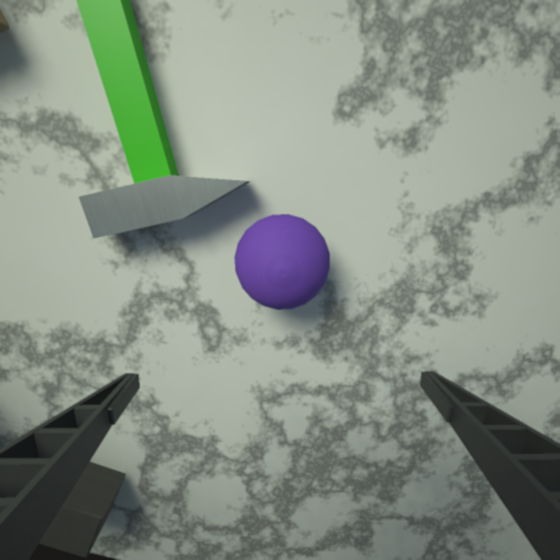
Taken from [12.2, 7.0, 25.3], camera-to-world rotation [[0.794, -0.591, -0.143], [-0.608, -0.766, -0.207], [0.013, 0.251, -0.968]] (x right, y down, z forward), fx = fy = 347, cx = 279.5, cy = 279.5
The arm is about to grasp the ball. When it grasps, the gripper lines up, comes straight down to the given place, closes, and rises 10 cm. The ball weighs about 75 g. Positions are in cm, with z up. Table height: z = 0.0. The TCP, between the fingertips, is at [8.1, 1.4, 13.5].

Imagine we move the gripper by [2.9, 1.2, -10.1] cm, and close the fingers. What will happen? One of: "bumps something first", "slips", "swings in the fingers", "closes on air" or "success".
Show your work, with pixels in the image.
Open fingertips: [220, 258] and [385, 258]
Their height above the table: 3.4 cm
Way in: clear.
The fingers overlap it by 2.8 cm from their tips.
Width at the pads: 6.0 cm
Once gripped, the pads press on it about 10° from head-on.
Weight: about 75 g
Center of mass: [282, 262], 0.4 cm horizontally from the middle of where it's gripped
The pads can hold that.
Answer: success

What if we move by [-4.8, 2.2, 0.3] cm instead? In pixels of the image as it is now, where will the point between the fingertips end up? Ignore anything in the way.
[144, 412]

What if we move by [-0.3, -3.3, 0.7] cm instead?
[327, 454]

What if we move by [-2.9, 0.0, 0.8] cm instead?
[217, 434]

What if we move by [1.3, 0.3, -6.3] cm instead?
[295, 301]

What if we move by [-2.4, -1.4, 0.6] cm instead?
[252, 448]

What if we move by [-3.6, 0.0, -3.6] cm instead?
[222, 379]

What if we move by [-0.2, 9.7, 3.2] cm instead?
[21, 162]

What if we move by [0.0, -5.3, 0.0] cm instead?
[359, 470]
